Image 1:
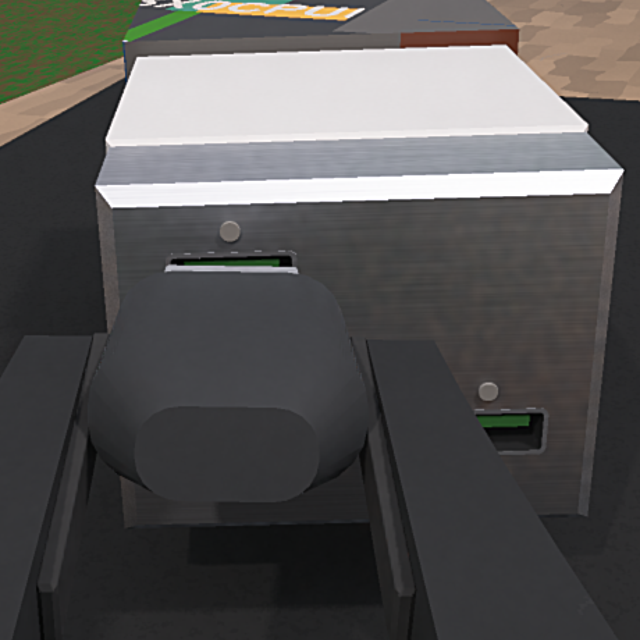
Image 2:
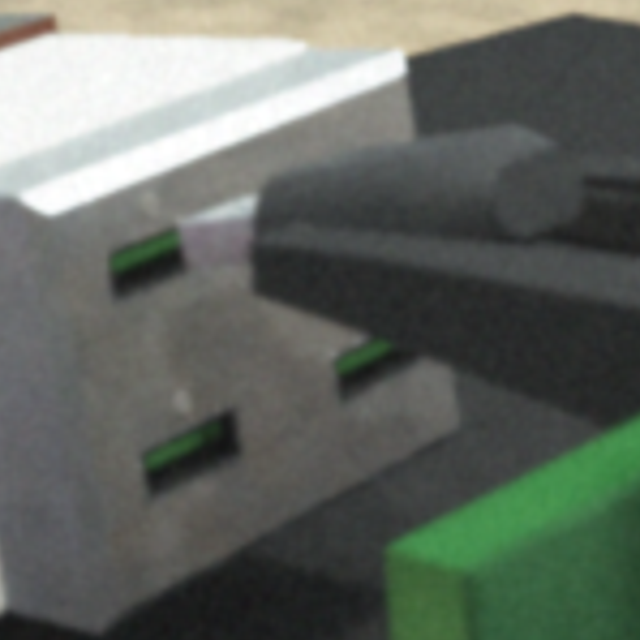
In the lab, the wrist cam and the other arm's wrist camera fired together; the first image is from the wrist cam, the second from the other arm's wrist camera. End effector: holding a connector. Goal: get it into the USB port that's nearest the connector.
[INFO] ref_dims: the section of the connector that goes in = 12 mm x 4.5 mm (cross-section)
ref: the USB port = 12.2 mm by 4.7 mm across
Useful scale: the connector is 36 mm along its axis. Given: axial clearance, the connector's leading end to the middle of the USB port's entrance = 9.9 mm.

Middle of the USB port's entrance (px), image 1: (231, 278)
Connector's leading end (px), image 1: (231, 289)
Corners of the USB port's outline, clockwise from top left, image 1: (170, 258), (291, 254), (292, 297), (172, 301)
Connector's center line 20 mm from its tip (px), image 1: (229, 362)
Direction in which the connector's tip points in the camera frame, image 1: [0.00, -0.22, 0.97]
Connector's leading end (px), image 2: (228, 231)
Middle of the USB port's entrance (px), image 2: (157, 258)
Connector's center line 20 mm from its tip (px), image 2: (390, 210)
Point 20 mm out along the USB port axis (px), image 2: (316, 276)
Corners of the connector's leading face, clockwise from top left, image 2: (175, 223), (268, 190), (280, 238), (187, 272)
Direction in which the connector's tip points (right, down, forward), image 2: [-0.67, 0.16, 0.73]
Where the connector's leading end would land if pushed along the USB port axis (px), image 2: (152, 223)
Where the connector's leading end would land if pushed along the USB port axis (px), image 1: (232, 247)

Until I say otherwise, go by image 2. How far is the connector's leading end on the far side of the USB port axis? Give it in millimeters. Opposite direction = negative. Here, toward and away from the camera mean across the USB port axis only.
-1.1

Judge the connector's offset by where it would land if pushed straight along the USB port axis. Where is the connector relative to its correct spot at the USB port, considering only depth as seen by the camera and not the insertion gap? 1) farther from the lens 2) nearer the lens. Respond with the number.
2

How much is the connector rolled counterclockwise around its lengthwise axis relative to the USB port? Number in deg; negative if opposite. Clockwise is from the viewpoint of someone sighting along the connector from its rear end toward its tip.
-3

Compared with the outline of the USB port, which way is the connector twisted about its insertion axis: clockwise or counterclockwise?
It's twisted clockwise.

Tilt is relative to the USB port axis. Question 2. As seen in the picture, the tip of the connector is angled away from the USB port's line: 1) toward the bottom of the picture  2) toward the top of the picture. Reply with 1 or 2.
1

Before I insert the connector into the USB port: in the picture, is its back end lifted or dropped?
Lifted

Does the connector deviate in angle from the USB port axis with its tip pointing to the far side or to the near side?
Far side

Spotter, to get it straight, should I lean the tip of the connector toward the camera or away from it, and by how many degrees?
Toward the camera, 3°

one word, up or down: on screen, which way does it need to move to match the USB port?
down

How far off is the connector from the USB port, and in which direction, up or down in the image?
3.2 mm up
